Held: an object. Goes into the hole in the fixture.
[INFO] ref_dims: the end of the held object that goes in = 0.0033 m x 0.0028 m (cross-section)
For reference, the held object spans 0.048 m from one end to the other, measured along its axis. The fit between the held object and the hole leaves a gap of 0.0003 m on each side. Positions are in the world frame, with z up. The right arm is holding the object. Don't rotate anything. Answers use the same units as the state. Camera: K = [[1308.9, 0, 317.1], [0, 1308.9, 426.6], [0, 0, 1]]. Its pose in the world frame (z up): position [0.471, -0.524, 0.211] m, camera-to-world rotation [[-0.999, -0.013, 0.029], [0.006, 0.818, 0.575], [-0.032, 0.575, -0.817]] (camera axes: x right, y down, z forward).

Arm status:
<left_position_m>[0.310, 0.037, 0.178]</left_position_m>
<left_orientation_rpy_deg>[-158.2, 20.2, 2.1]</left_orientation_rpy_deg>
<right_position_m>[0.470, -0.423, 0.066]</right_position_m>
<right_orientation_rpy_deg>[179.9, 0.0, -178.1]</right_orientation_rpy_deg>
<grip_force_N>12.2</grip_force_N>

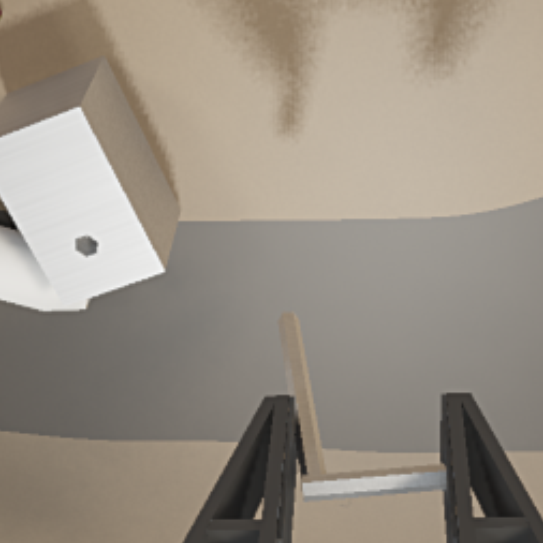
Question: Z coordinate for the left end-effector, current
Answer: 0.178 m

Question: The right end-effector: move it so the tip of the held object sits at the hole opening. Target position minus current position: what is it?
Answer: [0.033, -0.005, -0.014]

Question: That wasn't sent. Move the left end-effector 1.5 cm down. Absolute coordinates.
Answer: [0.310, 0.037, 0.163]
